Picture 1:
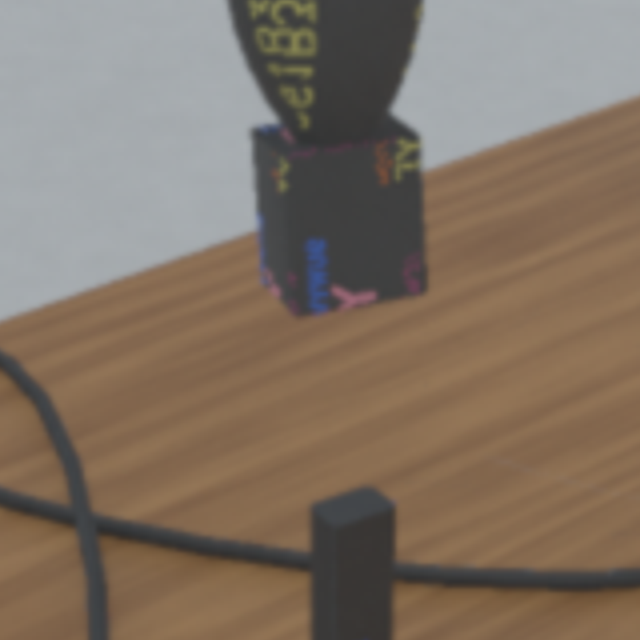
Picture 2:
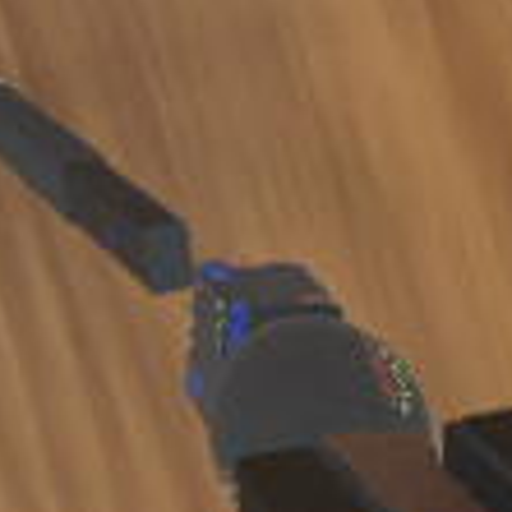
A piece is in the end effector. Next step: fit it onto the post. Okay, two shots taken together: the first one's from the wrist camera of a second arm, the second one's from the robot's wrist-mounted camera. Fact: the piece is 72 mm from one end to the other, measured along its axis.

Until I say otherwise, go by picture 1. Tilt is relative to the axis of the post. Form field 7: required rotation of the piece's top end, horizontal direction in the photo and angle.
Right, 4°
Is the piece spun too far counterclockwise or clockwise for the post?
Clockwise
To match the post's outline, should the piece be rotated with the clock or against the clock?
against
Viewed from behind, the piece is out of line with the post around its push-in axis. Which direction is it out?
Clockwise
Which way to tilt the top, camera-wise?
Toward the camera.
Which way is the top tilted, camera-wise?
Away from the camera.
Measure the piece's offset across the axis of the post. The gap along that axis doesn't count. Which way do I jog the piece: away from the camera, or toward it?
away
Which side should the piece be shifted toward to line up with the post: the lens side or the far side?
the far side
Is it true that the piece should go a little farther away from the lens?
Yes
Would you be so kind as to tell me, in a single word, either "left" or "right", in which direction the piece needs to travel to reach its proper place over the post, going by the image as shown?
right
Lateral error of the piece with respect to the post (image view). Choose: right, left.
Left
